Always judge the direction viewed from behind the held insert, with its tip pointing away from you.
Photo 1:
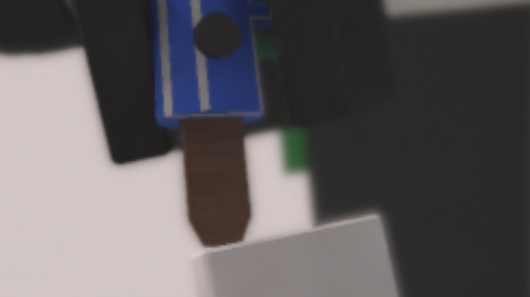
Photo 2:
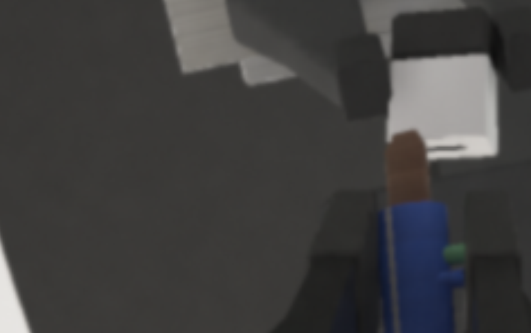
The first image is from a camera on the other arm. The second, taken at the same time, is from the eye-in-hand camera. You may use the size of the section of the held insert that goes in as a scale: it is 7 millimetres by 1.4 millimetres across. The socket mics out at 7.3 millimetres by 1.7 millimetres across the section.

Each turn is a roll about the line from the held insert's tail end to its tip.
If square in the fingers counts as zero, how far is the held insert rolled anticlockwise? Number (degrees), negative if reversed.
22
